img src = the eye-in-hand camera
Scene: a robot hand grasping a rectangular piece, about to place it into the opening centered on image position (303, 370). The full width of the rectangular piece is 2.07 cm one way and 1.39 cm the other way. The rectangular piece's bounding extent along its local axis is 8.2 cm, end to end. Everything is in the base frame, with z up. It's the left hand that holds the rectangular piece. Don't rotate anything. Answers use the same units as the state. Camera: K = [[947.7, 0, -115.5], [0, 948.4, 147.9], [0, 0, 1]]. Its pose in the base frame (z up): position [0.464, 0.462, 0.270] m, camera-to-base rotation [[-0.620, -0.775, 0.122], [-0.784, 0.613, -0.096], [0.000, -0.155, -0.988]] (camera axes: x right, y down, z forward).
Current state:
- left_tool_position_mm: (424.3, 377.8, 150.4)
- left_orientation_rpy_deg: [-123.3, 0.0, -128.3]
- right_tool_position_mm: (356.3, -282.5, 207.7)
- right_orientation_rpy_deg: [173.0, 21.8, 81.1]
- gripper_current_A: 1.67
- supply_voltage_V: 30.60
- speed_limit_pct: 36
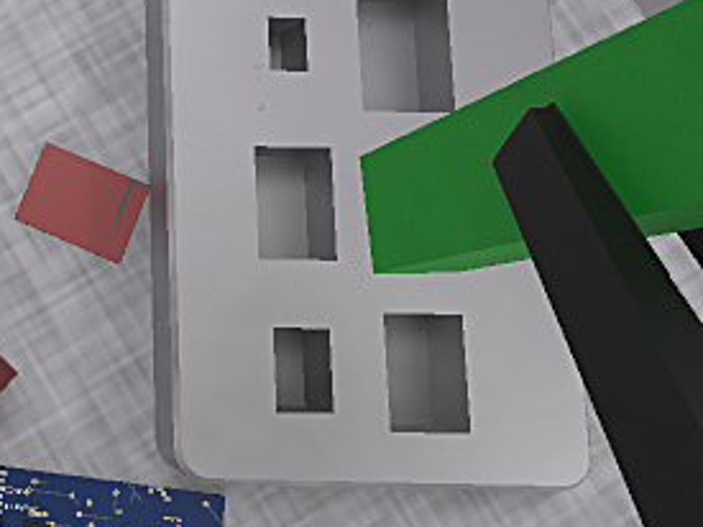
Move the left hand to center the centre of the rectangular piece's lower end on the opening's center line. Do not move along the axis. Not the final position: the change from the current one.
(-36.4, 7.4, 0.0)
